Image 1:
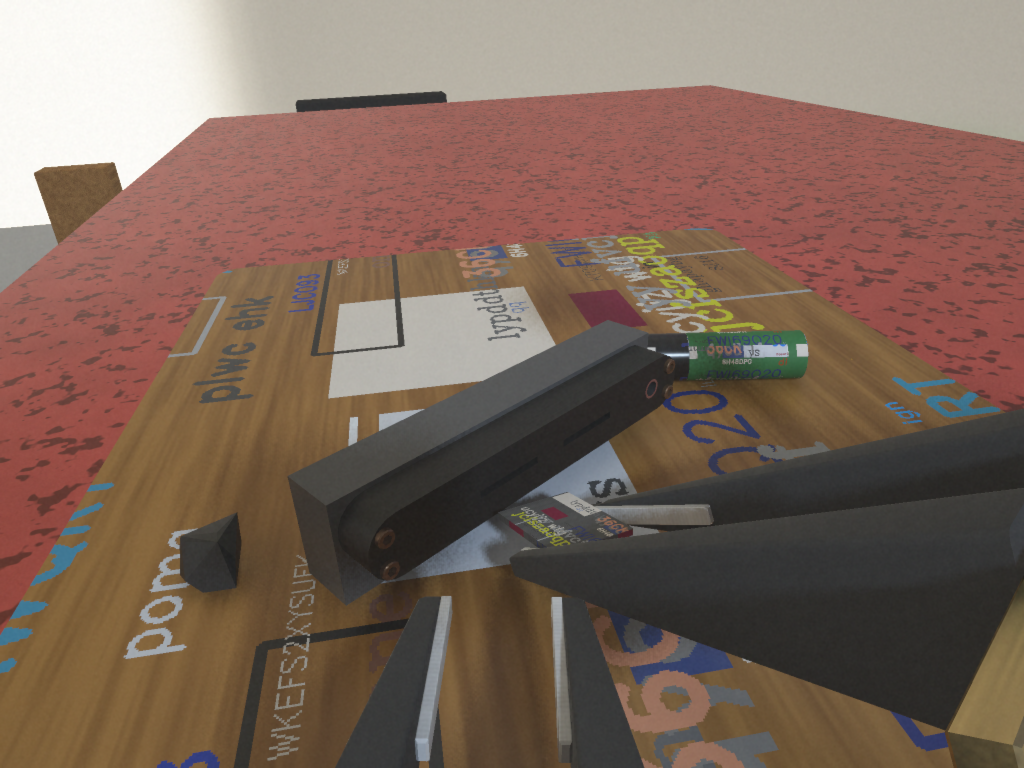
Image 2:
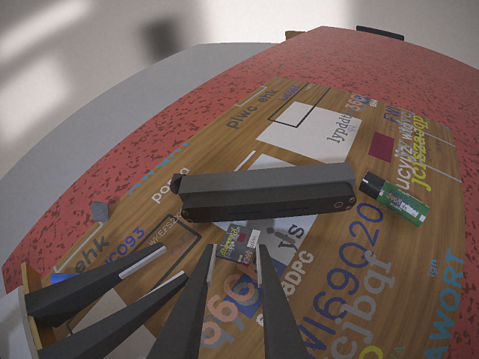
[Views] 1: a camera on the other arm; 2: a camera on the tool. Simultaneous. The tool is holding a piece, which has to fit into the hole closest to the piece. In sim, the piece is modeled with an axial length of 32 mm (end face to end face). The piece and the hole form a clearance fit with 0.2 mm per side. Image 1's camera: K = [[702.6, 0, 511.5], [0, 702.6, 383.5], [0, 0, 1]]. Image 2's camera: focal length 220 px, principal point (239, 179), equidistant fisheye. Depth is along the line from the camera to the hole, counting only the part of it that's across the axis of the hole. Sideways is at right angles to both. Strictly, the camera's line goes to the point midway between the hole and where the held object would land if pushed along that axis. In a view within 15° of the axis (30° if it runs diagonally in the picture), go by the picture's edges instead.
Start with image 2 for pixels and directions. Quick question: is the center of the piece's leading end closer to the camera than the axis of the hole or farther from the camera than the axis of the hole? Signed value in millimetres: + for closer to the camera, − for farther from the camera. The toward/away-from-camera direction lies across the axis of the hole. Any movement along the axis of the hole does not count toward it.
-5.3
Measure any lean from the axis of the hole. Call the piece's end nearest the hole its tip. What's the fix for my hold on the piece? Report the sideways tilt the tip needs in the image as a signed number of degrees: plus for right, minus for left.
-16°
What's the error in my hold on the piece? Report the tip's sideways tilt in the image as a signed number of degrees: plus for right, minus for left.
16°
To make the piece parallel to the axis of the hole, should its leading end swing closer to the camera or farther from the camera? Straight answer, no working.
closer
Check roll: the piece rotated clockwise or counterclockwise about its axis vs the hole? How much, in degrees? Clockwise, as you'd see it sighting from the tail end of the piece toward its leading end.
7° clockwise
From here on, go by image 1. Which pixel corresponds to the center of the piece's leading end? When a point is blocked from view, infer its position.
(533, 504)
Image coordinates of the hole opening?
(510, 476)
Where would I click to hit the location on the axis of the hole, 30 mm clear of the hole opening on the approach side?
(587, 519)
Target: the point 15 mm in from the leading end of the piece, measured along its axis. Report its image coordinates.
(560, 522)
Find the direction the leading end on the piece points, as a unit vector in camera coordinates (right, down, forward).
[-0.48, -0.17, 0.86]
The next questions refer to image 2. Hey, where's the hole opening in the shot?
(245, 213)
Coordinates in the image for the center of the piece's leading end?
(245, 227)
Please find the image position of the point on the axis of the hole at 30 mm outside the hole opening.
(245, 248)
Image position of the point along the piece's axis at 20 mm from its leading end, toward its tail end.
(237, 247)
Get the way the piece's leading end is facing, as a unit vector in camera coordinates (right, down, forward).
[0.30, -0.54, 0.79]
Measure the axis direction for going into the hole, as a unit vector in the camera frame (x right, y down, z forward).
[0.02, -0.73, 0.69]
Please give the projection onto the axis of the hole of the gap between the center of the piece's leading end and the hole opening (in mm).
9.8
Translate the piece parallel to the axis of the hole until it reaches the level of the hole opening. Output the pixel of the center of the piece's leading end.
(245, 216)
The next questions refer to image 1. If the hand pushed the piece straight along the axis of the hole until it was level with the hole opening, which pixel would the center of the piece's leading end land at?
(509, 491)
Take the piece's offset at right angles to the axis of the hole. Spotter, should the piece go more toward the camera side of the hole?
Yes
